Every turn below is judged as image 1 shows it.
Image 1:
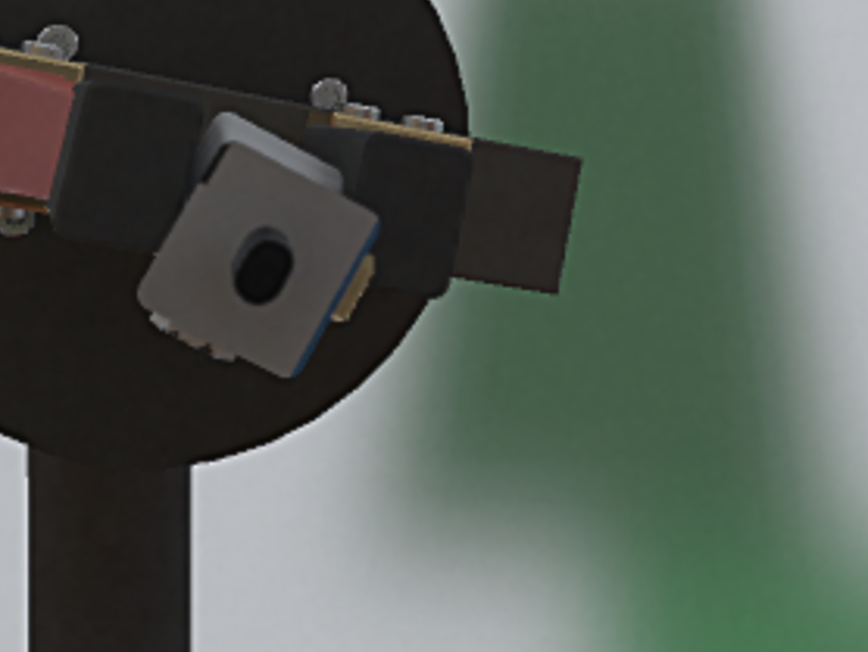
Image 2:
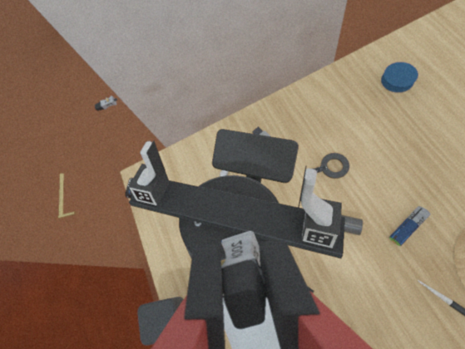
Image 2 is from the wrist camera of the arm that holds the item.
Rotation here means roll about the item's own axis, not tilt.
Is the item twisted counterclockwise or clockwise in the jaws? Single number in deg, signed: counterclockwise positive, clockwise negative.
-17

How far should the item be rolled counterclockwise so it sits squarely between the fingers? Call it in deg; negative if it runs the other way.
17
